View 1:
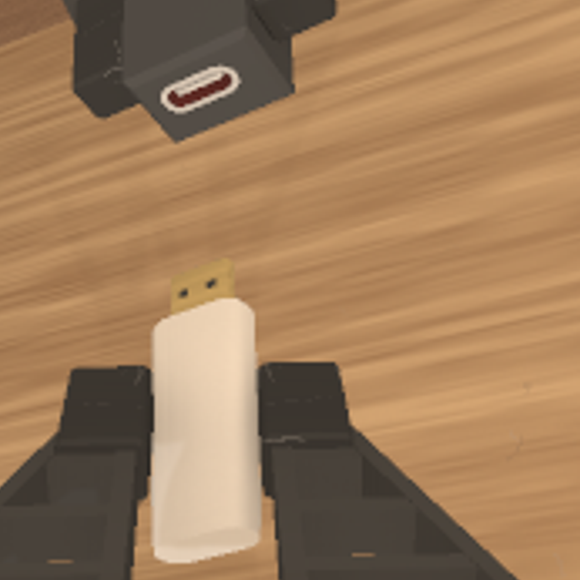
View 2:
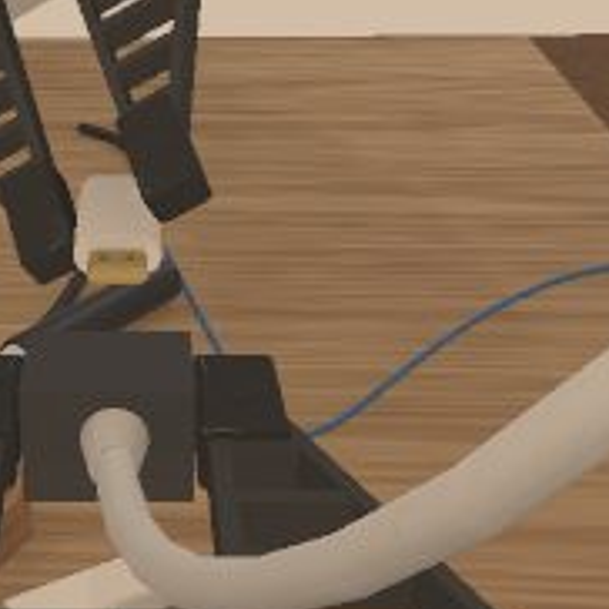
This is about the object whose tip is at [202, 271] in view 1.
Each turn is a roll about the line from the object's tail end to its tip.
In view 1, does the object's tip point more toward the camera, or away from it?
away

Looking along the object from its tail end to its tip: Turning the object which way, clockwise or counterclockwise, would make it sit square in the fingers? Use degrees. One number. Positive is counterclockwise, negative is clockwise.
-28.7

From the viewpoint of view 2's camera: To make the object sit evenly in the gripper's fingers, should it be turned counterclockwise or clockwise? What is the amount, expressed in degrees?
28.7° counterclockwise

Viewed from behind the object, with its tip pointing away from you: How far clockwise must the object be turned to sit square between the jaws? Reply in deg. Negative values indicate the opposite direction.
28.7

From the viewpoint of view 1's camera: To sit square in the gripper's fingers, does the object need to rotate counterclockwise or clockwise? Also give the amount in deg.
28.7° clockwise
